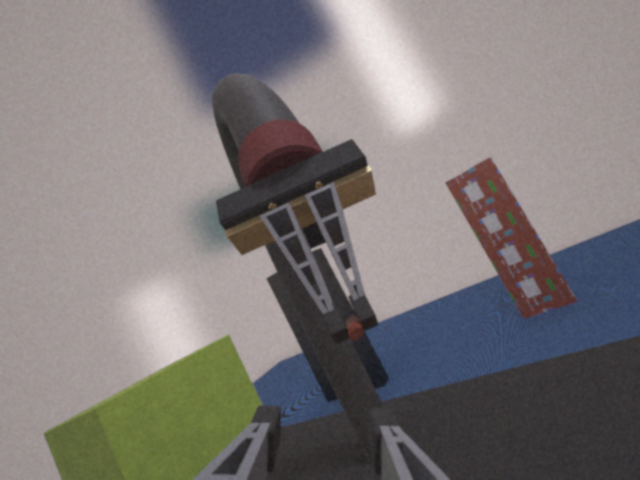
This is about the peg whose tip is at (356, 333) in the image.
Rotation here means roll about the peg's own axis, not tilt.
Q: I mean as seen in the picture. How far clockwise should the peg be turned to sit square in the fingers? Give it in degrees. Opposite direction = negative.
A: 17

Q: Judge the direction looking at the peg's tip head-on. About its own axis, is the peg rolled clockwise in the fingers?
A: No
